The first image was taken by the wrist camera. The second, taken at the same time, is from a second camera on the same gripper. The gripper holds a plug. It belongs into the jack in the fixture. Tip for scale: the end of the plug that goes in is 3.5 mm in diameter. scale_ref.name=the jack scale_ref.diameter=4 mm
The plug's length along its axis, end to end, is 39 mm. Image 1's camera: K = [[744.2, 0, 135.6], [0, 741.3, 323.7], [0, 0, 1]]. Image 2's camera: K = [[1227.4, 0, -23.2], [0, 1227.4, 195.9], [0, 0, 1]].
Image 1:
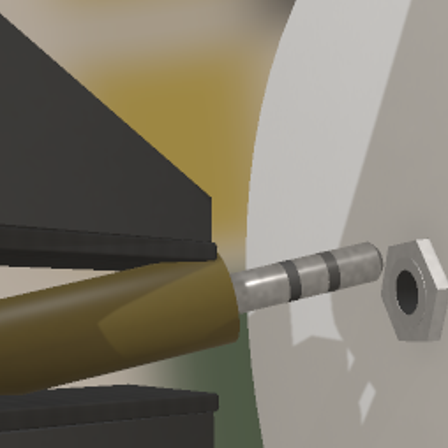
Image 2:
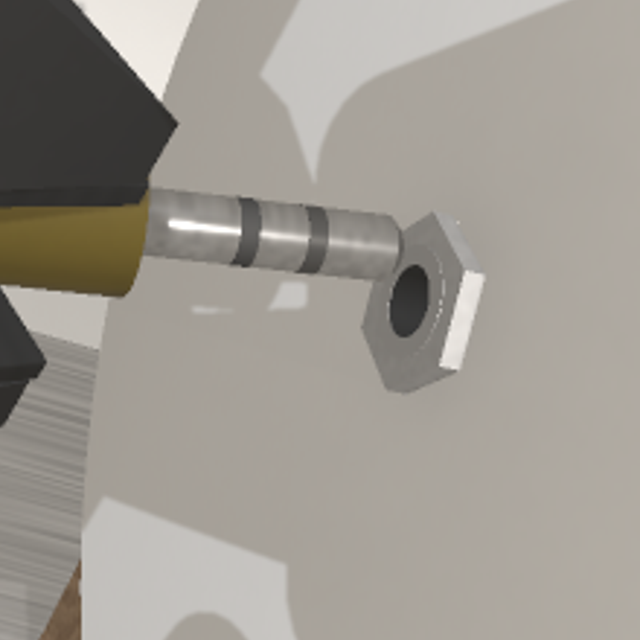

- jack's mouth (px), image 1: [406, 292]
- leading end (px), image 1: [376, 260]
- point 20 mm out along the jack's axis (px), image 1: [183, 317]
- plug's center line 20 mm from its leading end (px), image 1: [154, 313]
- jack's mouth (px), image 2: [409, 301]
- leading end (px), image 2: [393, 249]
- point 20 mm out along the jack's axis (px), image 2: [53, 224]
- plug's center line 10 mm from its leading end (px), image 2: [205, 227]
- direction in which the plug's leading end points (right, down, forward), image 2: [0.99, 0.11, 0.10]
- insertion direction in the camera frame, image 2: [0.96, 0.21, 0.17]
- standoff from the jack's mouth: 3 mm
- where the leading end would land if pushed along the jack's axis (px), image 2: [437, 259]
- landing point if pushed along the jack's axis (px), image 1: [403, 257]
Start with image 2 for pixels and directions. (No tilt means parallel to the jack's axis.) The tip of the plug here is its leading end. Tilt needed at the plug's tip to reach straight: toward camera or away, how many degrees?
Away, 4°
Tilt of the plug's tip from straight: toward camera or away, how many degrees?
Toward, 4°
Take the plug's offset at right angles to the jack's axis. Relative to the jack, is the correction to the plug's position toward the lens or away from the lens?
Away from the lens
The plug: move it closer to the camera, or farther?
Farther
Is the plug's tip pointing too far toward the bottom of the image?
No
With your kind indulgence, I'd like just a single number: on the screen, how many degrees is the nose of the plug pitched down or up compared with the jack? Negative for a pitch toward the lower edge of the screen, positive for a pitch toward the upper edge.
+6°
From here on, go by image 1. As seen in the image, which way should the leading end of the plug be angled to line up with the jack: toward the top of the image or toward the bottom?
bottom
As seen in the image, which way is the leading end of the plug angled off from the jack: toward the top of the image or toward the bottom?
top
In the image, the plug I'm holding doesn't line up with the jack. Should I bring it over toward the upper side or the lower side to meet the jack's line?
lower
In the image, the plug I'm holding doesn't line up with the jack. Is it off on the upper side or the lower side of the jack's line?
upper
